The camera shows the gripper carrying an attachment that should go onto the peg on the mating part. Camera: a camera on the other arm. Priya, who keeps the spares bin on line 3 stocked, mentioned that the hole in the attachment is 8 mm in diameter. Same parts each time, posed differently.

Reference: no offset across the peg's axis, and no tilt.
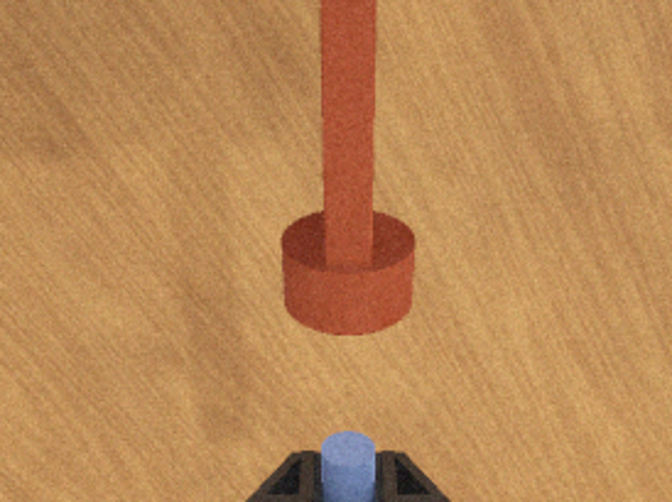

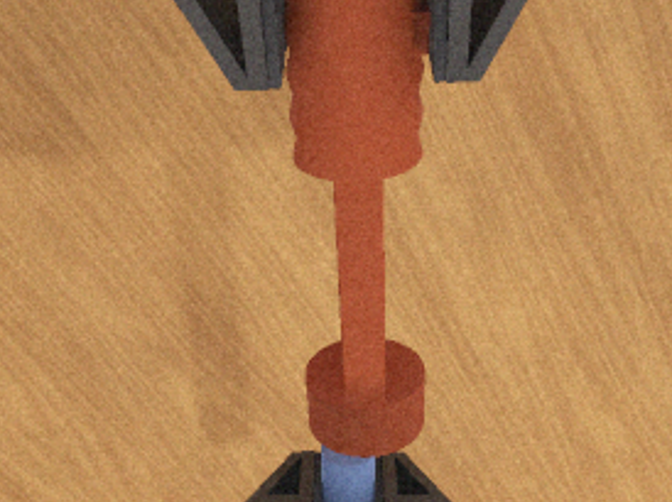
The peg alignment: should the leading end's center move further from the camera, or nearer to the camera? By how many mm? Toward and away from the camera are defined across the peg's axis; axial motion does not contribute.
0.1 mm nearer

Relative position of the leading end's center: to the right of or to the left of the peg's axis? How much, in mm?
2.4 mm right

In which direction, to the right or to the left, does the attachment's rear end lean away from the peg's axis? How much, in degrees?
2° left

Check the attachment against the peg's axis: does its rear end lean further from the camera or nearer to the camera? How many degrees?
1° nearer

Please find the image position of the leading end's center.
[366, 420]

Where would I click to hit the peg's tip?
[348, 448]

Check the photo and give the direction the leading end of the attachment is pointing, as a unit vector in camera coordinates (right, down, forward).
[0.04, 0.72, 0.69]

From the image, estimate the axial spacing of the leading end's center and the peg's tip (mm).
4.8

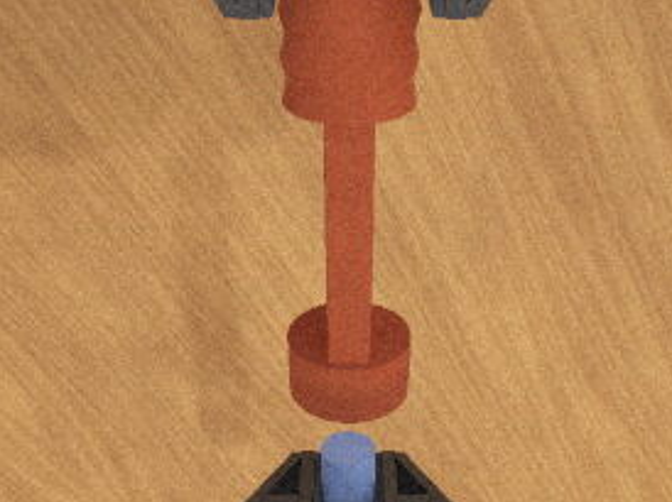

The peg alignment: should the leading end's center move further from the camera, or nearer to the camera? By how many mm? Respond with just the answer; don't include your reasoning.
0.0 mm

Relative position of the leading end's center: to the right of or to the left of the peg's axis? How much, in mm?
0.1 mm right

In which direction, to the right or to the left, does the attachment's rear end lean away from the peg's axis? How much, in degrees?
0°

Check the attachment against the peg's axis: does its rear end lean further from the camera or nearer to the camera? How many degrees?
0°

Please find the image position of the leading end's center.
[349, 387]

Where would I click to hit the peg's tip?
[348, 448]

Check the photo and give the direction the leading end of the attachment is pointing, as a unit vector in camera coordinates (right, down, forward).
[0.00, 0.73, 0.68]

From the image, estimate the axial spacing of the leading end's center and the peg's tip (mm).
10.3
